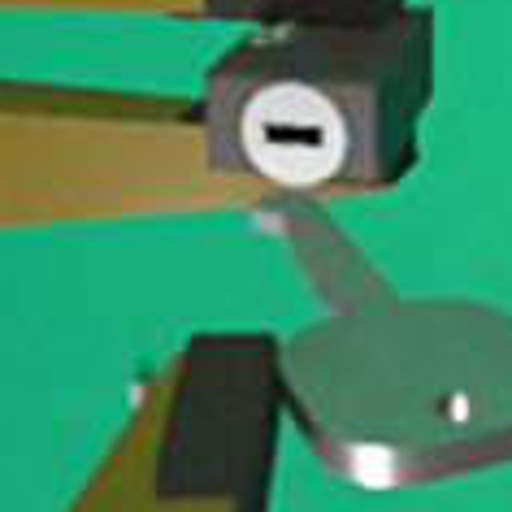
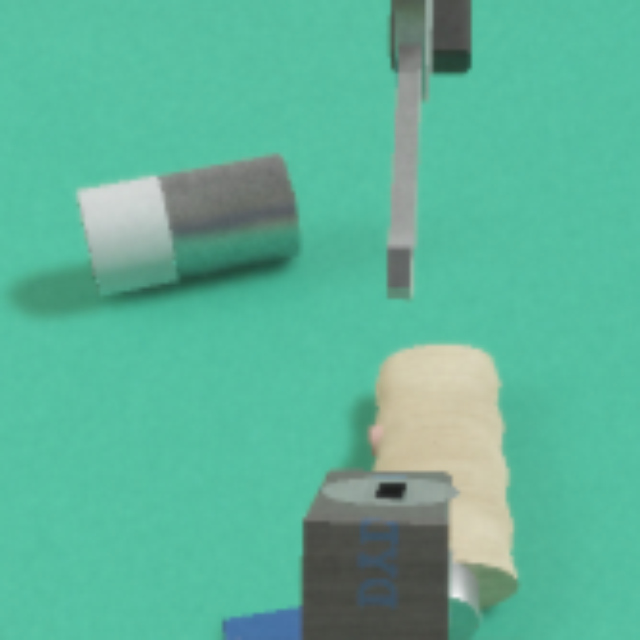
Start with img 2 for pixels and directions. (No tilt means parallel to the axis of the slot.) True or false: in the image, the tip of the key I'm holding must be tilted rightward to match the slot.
True
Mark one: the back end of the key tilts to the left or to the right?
right
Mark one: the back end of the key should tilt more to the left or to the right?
left
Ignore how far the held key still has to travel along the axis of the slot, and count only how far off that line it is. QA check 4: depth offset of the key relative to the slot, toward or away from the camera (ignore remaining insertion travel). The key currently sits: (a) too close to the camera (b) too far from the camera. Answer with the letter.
b
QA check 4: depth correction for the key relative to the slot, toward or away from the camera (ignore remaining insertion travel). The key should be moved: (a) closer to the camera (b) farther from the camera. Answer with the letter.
a
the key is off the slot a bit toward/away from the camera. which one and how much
away, 4 mm
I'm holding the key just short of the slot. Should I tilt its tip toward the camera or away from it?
Away from the camera.
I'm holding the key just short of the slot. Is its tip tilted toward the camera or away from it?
Toward the camera.
